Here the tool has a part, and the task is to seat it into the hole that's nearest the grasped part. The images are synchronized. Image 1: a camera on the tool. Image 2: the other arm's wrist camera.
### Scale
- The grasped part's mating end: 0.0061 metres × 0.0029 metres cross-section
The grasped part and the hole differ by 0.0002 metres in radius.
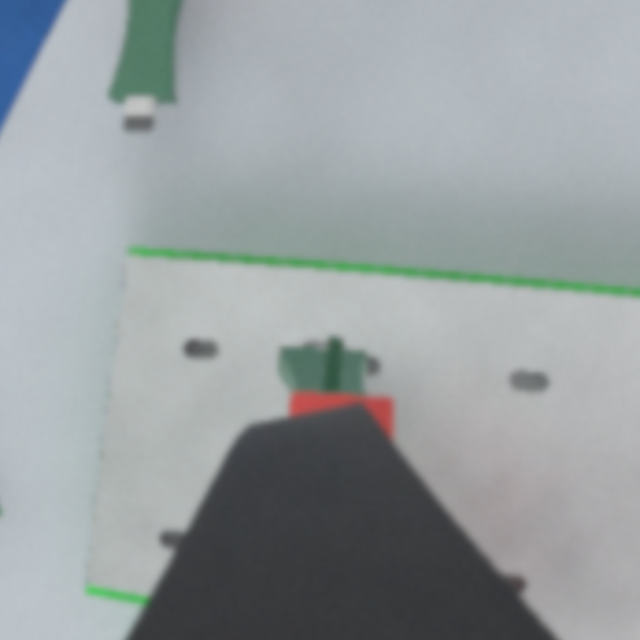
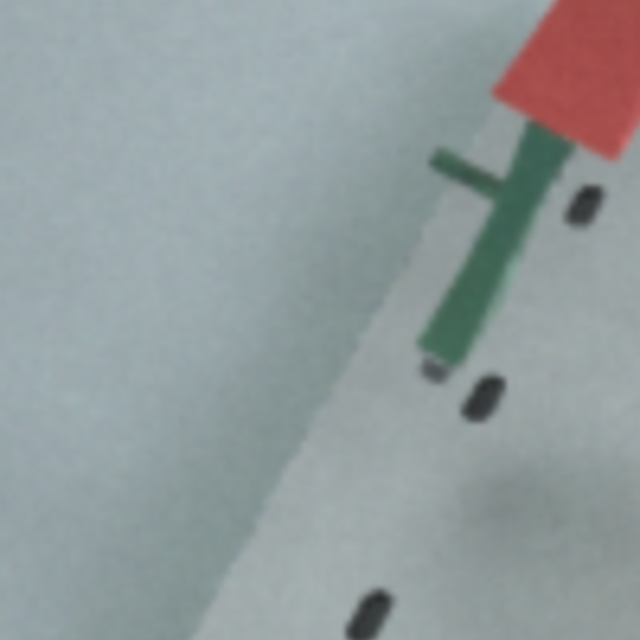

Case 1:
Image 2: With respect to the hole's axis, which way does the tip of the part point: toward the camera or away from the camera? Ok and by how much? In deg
0.3 deg toward
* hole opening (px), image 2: [484, 398]
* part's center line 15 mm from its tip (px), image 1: [326, 383]
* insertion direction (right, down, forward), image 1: [0.22, 0.12, 0.97]
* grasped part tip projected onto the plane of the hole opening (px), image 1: [331, 358]
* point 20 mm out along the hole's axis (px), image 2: [453, 266]
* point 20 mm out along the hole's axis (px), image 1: [342, 350]
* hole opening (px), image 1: [361, 365]
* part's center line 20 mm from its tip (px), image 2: [513, 218]
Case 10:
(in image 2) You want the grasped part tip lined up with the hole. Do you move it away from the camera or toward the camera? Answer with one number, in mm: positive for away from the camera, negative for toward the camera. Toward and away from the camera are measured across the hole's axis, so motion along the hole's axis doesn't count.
4
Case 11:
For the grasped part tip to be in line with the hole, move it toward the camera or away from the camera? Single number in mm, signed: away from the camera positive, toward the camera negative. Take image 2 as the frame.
4
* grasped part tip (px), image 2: [439, 363]
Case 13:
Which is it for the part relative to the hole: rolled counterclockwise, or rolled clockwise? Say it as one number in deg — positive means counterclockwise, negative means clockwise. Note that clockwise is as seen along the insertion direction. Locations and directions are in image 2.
0.7
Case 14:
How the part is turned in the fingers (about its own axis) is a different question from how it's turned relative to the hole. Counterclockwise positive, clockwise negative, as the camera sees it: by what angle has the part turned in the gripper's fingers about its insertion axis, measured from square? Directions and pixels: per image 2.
-15.3°
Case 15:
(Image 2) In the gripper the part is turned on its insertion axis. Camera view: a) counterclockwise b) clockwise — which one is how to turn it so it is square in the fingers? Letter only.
a
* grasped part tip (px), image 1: [319, 349]
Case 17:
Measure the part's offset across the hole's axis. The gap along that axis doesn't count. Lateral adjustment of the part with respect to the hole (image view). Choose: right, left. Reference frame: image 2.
Right
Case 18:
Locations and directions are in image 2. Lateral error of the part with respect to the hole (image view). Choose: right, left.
Left
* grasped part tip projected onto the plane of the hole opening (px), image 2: [457, 435]
